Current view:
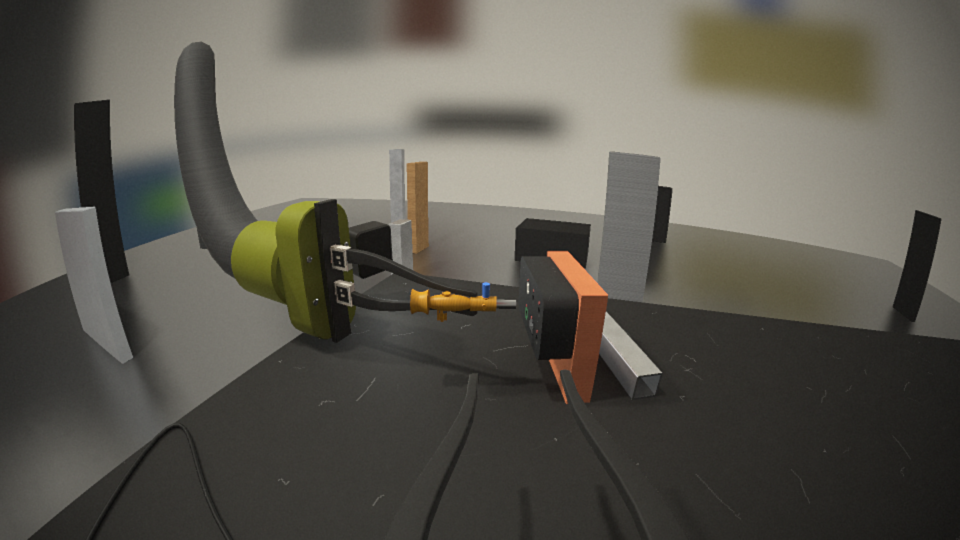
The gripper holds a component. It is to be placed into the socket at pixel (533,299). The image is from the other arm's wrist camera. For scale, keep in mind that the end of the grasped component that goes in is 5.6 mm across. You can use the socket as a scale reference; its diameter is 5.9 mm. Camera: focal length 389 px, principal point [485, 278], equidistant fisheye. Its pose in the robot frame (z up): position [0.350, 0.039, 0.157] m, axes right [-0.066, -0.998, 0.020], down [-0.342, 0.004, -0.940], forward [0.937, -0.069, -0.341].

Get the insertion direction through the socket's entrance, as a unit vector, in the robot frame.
[0.00, -1.00, 0.00]

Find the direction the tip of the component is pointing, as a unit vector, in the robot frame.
[-0.05, -1.00, -0.01]

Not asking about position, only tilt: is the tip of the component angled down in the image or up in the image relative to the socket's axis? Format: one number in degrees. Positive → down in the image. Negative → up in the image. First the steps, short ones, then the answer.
Tip at [515, 304]
50 mm back along its center line: [434, 302]
If it were straight, that would be at [434, 305]
The difference has a component of 2.8 px up in the image
At about 1.63 px/mm, that's 2.8 / 1.63 = 1.7 mm
Its rear end leans asin(1.7 / 50) = 2° that way, so its tip points down in the image
=> +2

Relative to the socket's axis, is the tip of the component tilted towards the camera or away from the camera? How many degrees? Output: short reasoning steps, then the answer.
If it were straight, the component would be seen about 82° from end-on
It's seen about 84° from end-on
Its rear end leans 84 - 82 = 2° away from the camera, so its tip points towards the camera
=> towards, 2 degrees

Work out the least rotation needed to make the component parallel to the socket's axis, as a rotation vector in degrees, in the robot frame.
[-1, 0, 3]
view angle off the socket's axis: 79 degrees
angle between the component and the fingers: 25 degrees
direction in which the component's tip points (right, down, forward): [1.00, 0.03, 0.03]
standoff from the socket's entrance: 12.2 mm
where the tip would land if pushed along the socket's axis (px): [535, 304]
